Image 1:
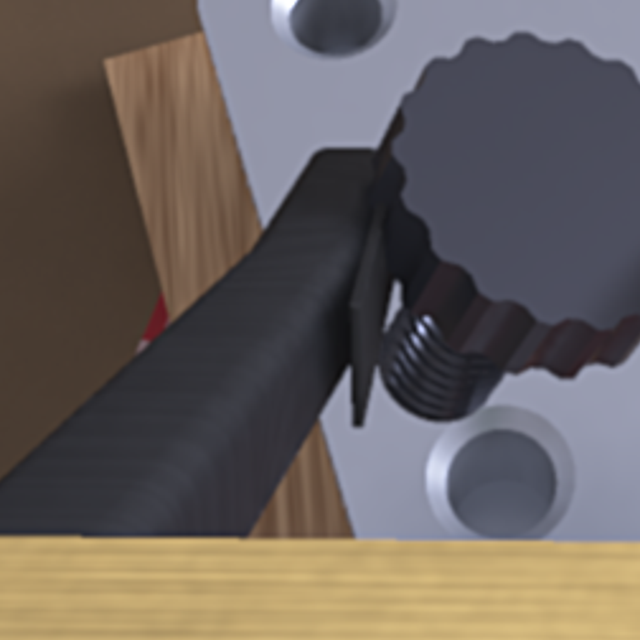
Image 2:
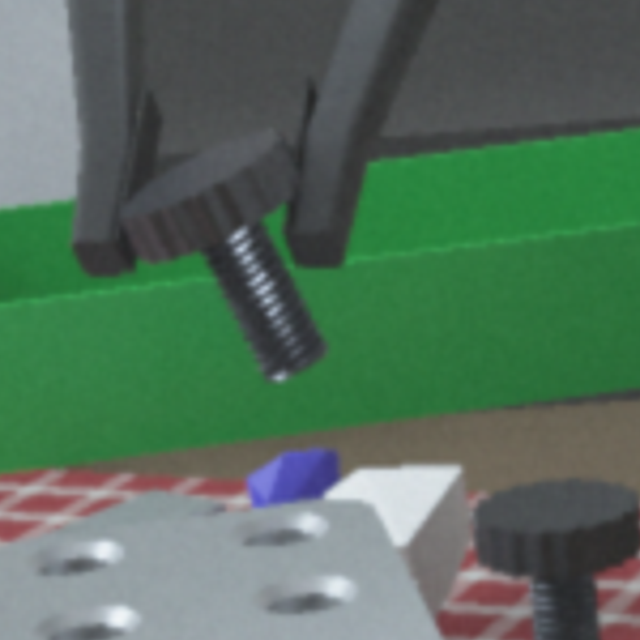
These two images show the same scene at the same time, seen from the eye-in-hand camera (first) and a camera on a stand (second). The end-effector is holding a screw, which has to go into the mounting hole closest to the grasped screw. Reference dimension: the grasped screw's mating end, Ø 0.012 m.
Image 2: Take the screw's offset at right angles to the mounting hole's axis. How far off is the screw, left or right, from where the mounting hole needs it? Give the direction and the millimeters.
5.6 mm right

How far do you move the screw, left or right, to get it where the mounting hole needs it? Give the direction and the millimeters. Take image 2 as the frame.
5.6 mm left

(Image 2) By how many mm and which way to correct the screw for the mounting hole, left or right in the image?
5.6 mm left

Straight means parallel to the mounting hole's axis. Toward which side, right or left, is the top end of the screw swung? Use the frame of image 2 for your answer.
left

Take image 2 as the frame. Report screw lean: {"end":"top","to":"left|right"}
{"end":"top","to":"left"}

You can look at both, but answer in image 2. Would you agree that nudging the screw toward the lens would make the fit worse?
Yes

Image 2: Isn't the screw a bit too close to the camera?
Yes
